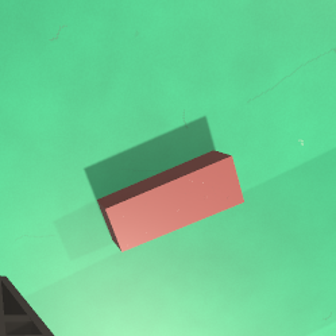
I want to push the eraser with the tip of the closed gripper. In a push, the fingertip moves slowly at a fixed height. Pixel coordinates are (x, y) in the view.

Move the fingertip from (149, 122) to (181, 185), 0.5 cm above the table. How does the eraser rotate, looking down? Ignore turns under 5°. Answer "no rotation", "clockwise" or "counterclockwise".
clockwise

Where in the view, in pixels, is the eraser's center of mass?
(168, 200)

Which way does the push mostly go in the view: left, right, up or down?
down
